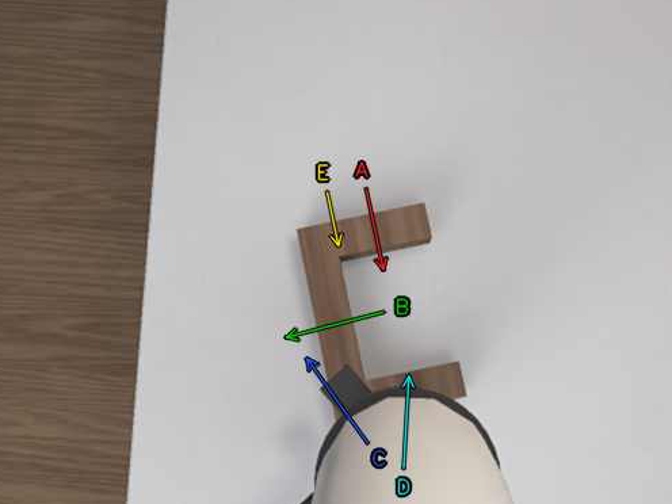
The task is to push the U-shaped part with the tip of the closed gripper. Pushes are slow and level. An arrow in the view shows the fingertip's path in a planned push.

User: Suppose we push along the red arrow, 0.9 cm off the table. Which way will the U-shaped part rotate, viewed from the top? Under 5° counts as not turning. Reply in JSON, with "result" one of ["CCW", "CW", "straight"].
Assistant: {"result": "CW"}
